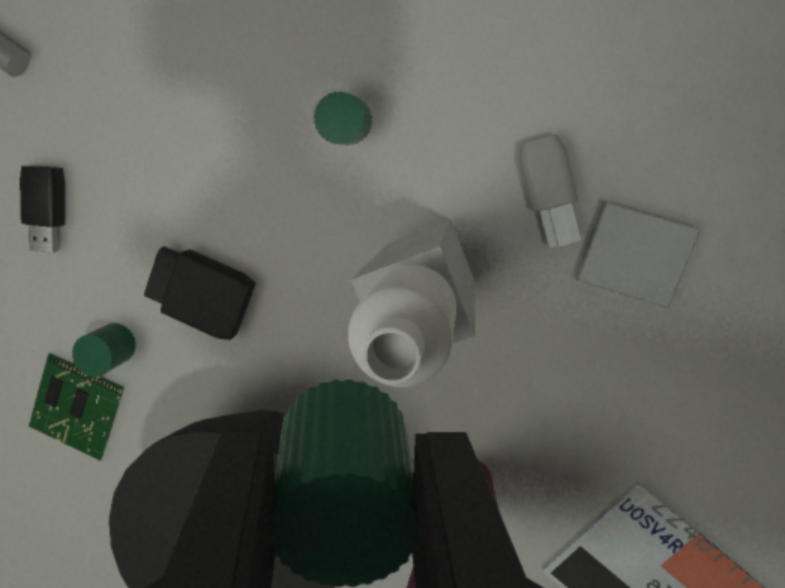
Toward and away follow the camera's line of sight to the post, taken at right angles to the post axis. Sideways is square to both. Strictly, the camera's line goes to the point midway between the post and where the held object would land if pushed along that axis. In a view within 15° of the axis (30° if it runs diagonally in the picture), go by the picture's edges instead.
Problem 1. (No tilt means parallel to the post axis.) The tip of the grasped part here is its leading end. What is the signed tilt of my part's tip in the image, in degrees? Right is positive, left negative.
-15.6°
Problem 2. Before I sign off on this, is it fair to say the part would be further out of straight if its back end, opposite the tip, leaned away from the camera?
Yes
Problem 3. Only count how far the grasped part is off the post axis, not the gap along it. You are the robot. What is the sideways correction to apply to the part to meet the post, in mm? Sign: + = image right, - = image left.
+2 mm
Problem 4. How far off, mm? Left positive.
2 mm
